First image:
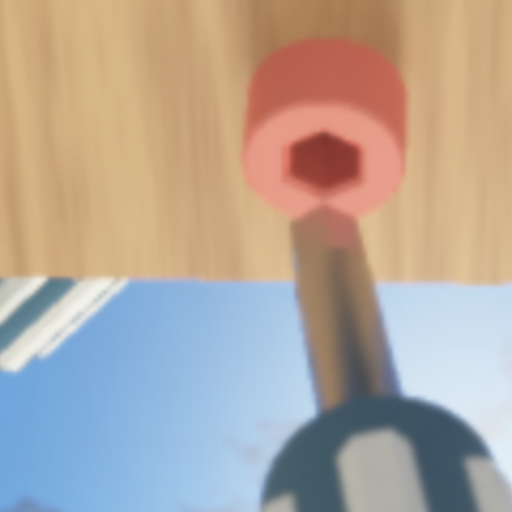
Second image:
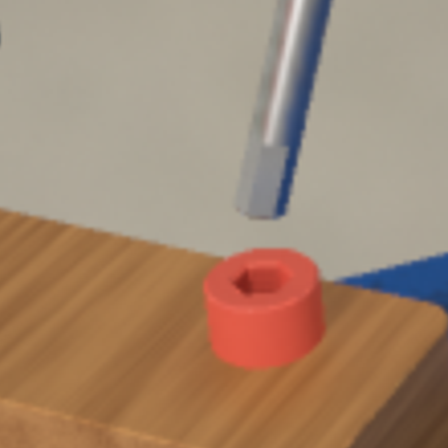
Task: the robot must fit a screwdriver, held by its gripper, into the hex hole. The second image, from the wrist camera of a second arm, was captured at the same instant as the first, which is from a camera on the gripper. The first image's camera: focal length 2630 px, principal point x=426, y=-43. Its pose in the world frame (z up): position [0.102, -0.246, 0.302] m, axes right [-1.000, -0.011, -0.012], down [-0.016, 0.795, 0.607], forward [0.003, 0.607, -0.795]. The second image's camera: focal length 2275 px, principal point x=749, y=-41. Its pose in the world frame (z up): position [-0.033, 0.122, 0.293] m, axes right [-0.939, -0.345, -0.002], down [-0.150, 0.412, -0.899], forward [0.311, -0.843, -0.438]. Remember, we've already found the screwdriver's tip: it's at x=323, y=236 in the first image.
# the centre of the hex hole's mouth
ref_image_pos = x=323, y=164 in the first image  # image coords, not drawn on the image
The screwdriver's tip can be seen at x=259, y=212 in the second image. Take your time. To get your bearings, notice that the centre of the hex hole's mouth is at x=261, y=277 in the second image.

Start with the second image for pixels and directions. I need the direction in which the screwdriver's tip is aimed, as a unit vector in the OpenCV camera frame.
[-0.24, 0.96, 0.16]
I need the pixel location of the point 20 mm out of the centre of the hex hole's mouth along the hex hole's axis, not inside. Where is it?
x=246, y=143
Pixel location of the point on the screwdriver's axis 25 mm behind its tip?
x=299, y=26
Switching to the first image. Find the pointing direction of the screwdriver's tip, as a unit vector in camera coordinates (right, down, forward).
[-0.12, -0.30, 0.95]
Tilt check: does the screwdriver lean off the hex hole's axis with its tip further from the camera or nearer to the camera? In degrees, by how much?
further, 20.5 degrees
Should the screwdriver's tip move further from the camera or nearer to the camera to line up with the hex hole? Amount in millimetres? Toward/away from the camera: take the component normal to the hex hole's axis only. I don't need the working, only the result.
further, 0.4 mm
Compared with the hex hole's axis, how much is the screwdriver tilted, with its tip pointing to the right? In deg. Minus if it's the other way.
-6.3
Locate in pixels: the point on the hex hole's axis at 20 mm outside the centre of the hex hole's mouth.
x=313, y=325
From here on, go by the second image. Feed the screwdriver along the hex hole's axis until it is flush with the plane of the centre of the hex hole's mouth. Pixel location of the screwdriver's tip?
x=266, y=276
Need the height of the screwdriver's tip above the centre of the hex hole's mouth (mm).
9.7 mm
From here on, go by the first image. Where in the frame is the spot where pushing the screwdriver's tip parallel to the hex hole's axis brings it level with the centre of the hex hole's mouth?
x=328, y=161
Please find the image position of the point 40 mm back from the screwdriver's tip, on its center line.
x=371, y=456
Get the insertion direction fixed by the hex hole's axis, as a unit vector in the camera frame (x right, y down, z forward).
[0.01, -0.61, 0.79]
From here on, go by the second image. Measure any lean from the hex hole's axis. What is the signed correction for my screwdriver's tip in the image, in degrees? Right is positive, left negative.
17.5°
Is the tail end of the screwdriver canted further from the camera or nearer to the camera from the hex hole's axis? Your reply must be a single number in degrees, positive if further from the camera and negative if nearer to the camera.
12.5
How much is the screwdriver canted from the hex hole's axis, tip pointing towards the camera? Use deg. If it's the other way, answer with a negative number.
12.5
